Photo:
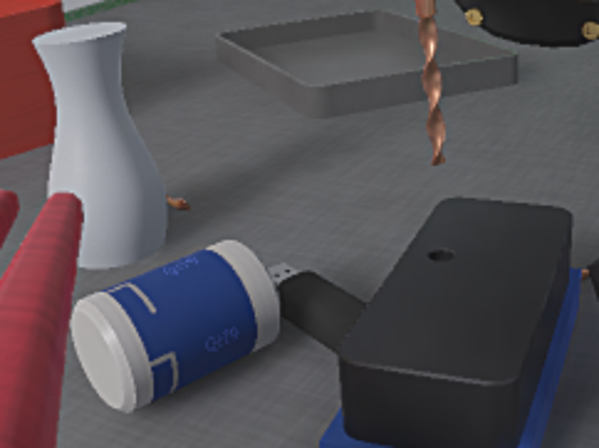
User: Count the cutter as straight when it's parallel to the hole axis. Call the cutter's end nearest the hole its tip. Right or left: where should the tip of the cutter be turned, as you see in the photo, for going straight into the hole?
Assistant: left
